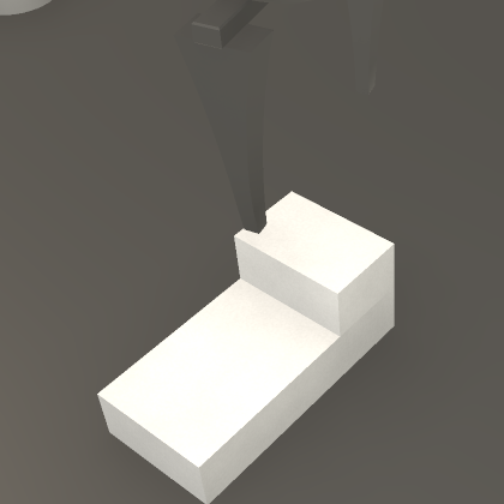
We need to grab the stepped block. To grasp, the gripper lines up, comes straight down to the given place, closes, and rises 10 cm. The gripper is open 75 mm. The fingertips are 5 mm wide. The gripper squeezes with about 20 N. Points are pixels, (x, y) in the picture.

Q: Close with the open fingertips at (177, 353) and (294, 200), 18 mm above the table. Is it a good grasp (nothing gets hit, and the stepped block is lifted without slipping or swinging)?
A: No
